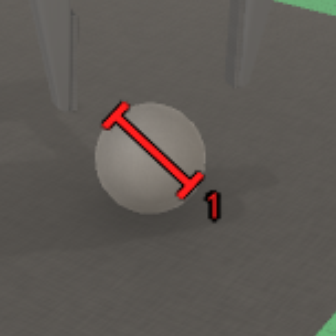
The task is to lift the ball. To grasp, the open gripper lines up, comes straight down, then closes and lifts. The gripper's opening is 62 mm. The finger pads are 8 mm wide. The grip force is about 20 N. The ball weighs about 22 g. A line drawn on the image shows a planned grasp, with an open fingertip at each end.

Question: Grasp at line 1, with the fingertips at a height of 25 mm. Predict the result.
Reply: It's held firmly, and lifts cleanly.
